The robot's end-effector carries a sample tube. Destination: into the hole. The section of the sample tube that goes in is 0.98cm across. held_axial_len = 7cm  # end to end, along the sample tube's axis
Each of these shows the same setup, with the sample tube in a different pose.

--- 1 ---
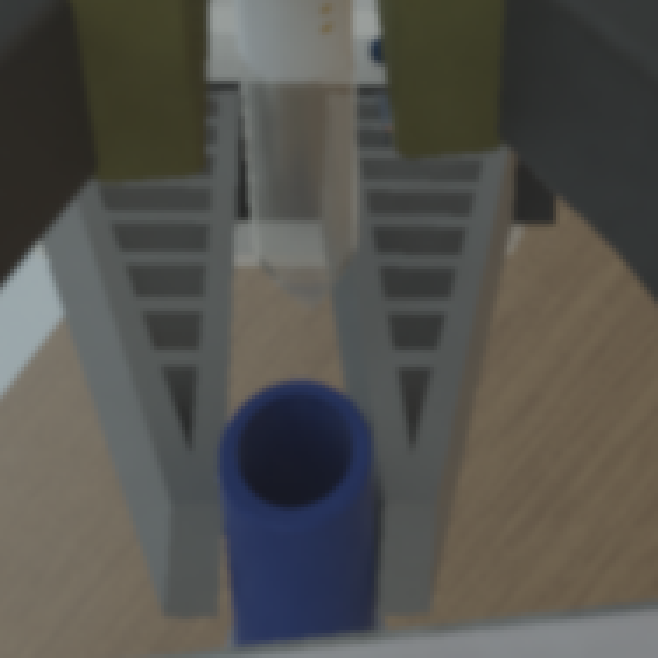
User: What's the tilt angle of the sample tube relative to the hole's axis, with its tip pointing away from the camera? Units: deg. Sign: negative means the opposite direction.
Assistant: 4

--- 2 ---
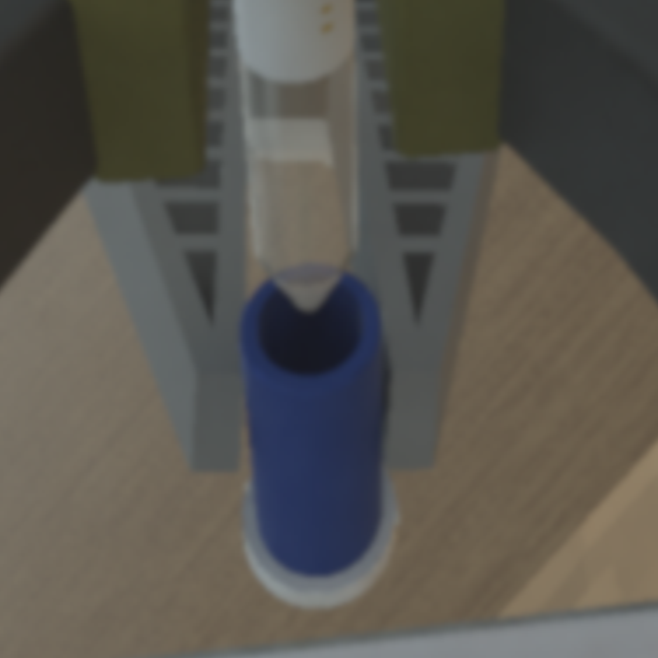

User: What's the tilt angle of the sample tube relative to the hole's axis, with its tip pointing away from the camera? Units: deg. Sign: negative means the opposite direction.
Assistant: 0

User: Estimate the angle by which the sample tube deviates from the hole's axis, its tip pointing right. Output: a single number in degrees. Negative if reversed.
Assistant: 0

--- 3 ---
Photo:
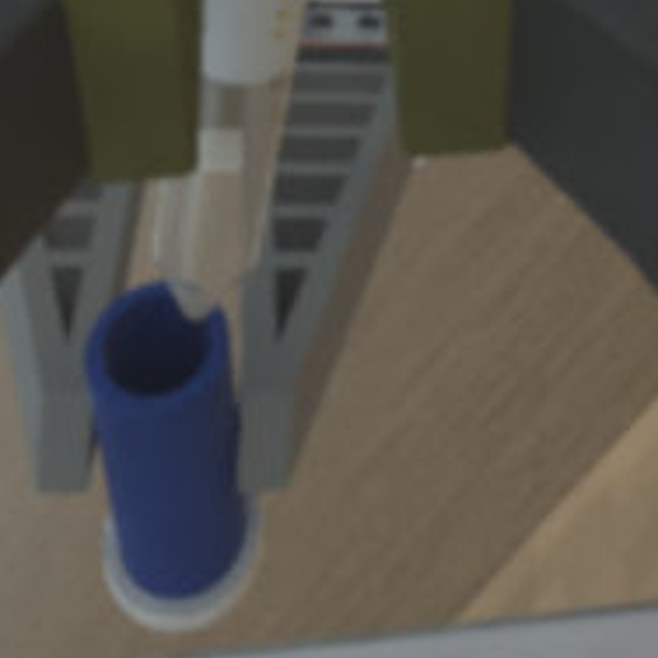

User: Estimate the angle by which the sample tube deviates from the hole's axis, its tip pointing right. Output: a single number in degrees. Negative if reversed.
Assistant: -10

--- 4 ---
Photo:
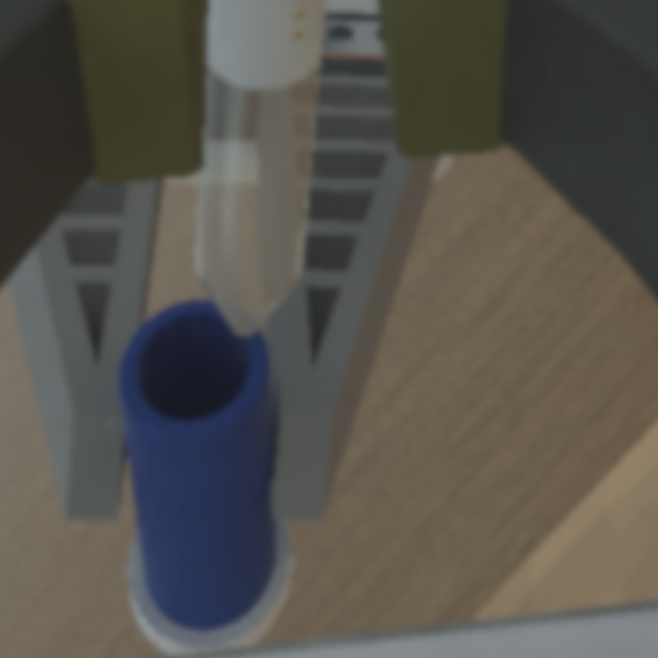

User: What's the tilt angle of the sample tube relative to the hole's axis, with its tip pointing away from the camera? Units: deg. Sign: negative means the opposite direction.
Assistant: -2

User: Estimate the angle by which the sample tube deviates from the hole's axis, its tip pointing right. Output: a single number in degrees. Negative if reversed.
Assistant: -5
